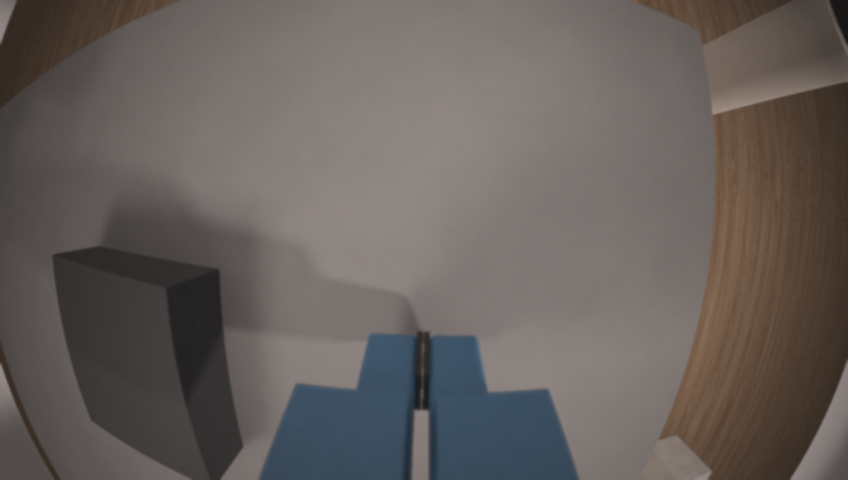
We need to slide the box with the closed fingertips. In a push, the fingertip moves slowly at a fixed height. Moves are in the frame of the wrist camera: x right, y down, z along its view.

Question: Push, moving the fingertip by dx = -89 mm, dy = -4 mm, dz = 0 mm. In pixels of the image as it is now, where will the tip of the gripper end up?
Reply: [174, 318]

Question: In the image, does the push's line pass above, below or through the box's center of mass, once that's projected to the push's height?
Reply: Above it

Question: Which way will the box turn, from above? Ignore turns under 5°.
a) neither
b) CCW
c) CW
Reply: b
